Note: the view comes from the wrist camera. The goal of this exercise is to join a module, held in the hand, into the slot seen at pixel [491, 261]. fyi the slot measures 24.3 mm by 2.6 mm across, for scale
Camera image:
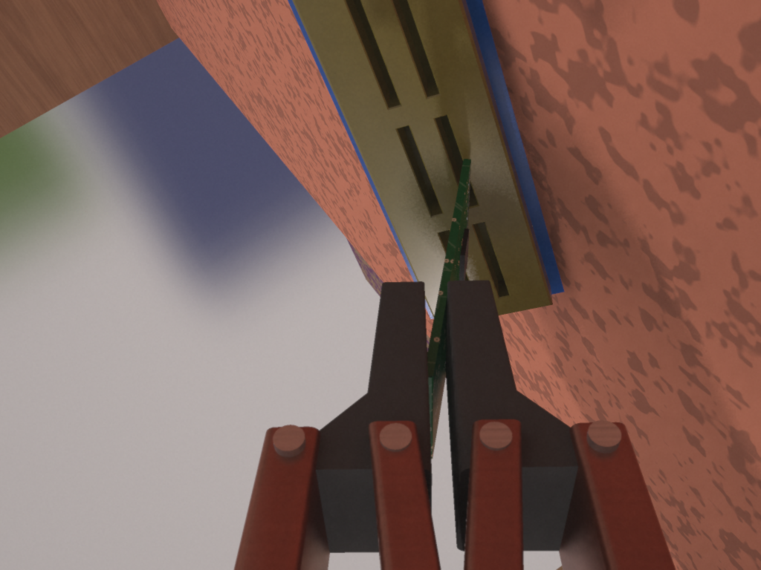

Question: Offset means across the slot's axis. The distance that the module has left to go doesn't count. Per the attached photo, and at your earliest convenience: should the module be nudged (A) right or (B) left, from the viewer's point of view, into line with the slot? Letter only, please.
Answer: A
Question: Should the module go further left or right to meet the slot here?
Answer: right
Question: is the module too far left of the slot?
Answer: yes
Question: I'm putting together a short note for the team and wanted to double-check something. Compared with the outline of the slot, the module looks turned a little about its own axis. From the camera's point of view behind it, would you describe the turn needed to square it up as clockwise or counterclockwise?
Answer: Counterclockwise
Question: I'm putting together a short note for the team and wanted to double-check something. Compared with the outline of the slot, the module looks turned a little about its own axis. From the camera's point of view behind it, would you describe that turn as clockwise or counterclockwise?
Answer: Clockwise
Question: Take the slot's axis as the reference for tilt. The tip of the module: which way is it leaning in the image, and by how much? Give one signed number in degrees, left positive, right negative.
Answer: -7°
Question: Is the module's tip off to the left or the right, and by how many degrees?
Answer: The right, 7°
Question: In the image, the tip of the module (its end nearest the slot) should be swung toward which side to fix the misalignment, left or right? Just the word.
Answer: left
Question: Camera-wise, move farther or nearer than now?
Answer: Farther
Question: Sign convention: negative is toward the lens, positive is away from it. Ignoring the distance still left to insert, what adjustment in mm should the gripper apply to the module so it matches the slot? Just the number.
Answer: 19.5
